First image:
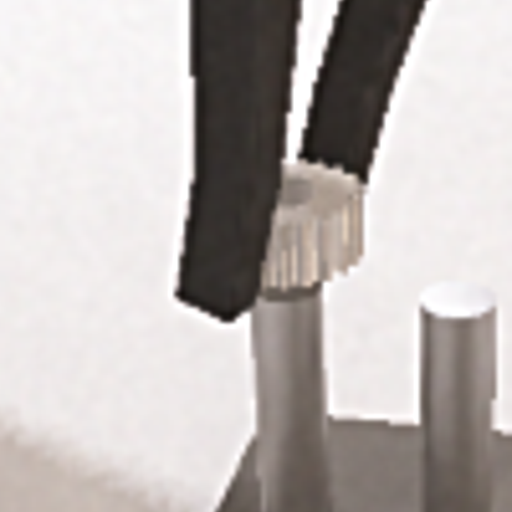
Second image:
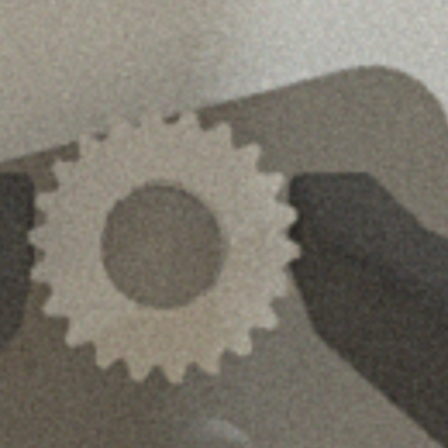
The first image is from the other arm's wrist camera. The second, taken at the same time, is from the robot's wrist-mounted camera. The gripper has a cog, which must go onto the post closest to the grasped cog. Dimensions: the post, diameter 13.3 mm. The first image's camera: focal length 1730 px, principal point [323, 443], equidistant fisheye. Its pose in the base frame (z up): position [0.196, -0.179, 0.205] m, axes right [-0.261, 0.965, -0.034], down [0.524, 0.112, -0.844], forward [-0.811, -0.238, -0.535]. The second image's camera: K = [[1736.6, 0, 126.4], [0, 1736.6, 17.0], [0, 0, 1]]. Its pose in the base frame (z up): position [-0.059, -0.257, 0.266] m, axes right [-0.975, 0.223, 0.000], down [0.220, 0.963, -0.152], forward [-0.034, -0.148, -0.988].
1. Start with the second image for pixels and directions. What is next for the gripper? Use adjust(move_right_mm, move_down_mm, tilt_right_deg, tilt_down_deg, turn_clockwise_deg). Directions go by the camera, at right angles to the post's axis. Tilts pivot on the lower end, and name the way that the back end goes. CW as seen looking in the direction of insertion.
adjust(0.0, 0.0, 0, 0, 0)
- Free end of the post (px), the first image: [285, 285]
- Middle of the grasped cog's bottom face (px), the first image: [283, 252]
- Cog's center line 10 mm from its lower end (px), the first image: [281, 200]
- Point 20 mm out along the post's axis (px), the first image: [280, 181]
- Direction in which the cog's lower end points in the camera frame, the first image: [0.03, 0.84, 0.53]
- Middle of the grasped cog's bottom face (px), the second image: [161, 246]
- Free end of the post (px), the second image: [160, 247]
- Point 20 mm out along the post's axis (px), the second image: [164, 243]
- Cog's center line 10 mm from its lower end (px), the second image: [163, 244]
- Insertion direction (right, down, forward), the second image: [0.00, 0.15, 0.99]
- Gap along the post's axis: 6.3 mm
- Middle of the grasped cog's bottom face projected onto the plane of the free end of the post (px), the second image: [160, 247]
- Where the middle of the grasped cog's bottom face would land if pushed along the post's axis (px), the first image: [285, 285]
